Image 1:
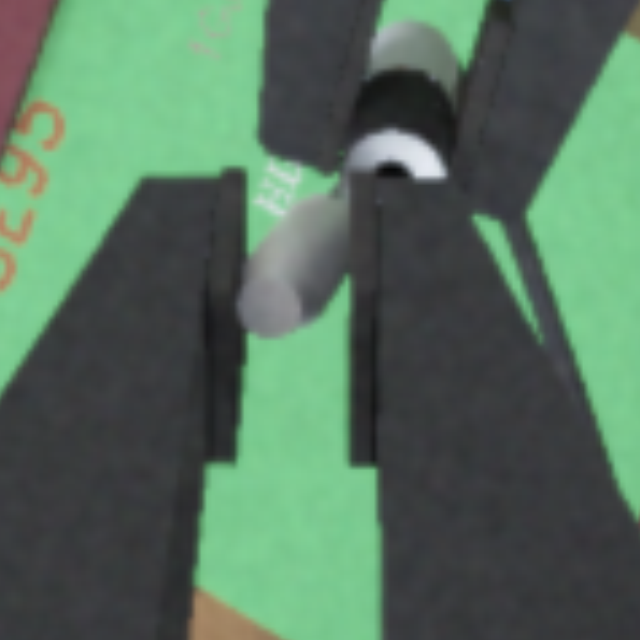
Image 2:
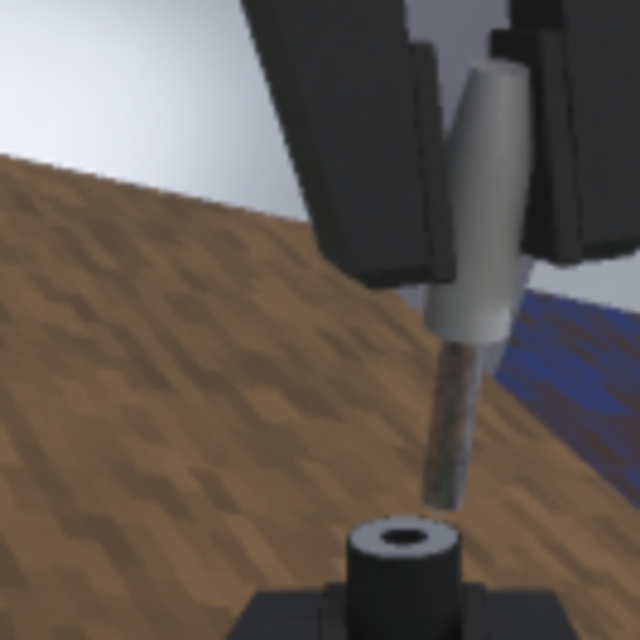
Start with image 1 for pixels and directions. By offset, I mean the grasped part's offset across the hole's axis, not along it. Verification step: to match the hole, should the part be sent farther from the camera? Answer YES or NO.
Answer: NO
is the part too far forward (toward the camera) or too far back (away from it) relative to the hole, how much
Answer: too far back, 1 mm
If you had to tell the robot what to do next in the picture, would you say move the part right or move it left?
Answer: I'd say move it right.
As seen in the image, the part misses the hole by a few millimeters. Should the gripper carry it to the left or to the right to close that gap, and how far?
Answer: To the right, 3 mm
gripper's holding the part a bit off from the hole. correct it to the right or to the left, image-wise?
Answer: to the right
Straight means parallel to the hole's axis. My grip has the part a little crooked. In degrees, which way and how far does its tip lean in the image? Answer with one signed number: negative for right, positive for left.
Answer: -6.3°
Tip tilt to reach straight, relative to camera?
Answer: 7.7° toward the camera.
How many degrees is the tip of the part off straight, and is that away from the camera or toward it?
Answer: 7.7°, away from the camera
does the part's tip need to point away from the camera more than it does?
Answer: no
